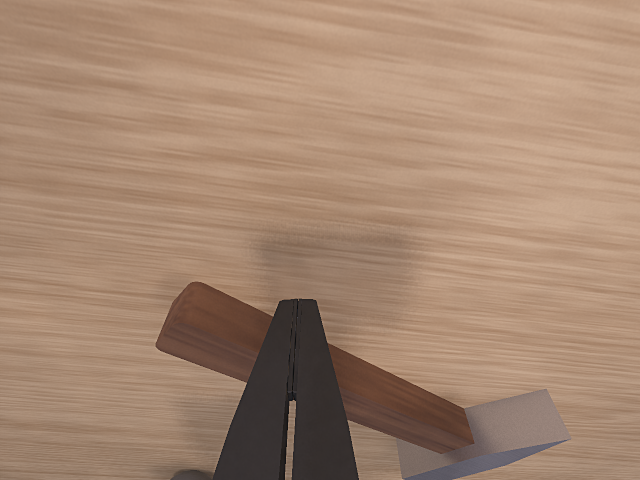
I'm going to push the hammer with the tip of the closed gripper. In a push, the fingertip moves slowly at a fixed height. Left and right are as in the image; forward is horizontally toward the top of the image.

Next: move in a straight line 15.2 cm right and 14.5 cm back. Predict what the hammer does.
It slides, and turns clockwise by about 45° (seen from above).
